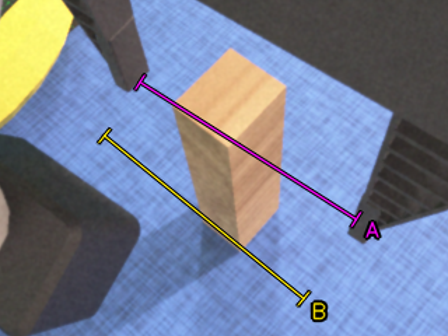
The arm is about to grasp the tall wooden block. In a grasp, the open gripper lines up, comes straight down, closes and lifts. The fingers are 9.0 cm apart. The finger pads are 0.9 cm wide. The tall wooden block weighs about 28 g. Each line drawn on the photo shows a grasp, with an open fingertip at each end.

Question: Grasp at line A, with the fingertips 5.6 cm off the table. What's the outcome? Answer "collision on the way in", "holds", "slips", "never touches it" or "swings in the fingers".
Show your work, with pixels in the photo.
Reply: Open fingertips: [140, 82] and [356, 219]
Way in: clear.
The fingers overlap it by 3.5 cm from their tips.
Width at the pads: 2.1 cm
Once gripped, the pads press on it head-on.
Weight: about 28 g
Center of mass: [236, 167], 0.4 cm horizontally from the middle of where it's gripped
The pads can hold that.
Answer: holds
